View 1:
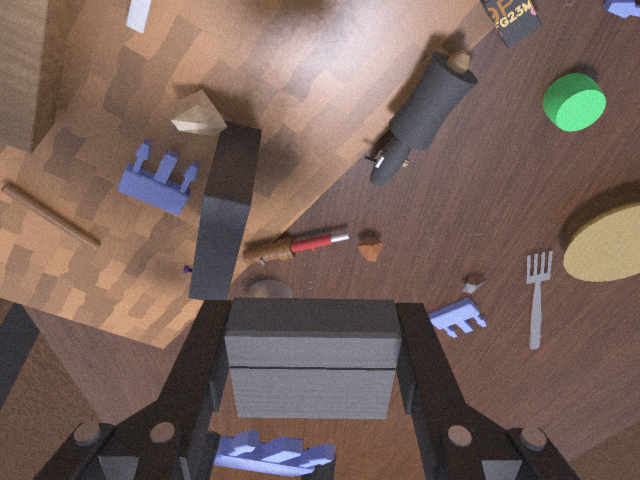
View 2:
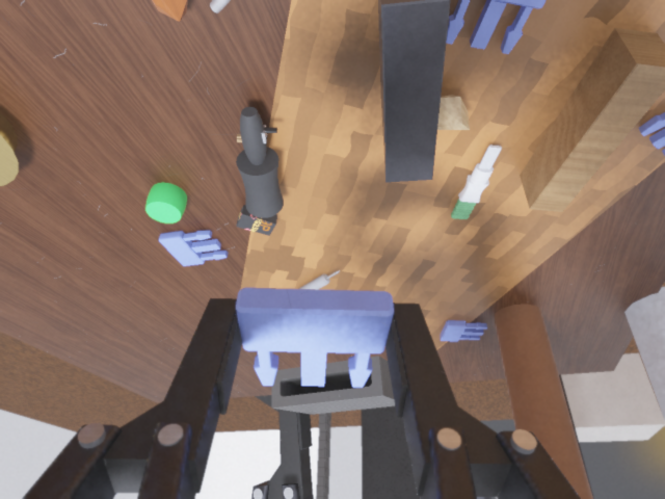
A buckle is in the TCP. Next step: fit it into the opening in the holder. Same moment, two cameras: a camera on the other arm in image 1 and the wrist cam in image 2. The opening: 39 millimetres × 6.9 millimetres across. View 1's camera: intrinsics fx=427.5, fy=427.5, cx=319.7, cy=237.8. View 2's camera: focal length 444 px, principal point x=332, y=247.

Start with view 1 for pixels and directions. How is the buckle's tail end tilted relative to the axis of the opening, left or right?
Left

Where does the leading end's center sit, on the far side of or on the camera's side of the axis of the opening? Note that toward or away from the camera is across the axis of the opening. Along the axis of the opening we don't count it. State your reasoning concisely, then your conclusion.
View 1: leading end at x=292, y=445, opening at x=312, y=397
View 2: leading end at x=313, y=379, opening at x=324, y=382
Let g be the gap along the axis, d the offset away from view 1's camera, and s the offset to the right in view 1
s ≈ -6.9 mm
In view 1 it looks 16.1 mm out along the axis: 0.55 g - 0.84 d - 0.03 s = 16.1
In view 2 it looks 0.0 mm across the axis (down is positive): -0.94 d + 0.34 s = 0.0
Solving: g = 25.1 mm, d = -2.5 mm
Answer: Camera's side

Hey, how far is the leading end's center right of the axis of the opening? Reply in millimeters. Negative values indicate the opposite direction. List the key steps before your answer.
Leading end at x=292, y=445, opening at x=312, y=397
Gap along the axis ≈ 25.2 mm
Pushed straight in, it lands at x=291, y=404
Its miss has a component of 21.1 px left
Scale that way ≈ 3.06 px/mm
Offset = 21.1 / 3.06 = 6.9 mm
Answer: -6.9

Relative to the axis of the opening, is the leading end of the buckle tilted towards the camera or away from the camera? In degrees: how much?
Towards, 20 deg
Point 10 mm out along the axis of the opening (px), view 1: x=312, y=414
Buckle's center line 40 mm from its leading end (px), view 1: x=256, y=458
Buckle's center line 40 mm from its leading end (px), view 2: x=315, y=309
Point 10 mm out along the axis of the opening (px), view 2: x=313, y=379
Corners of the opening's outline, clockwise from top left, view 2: x=280, y=379, x=370, y=367, x=372, y=386, x=280, y=397
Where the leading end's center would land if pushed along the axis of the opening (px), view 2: x=340, y=387
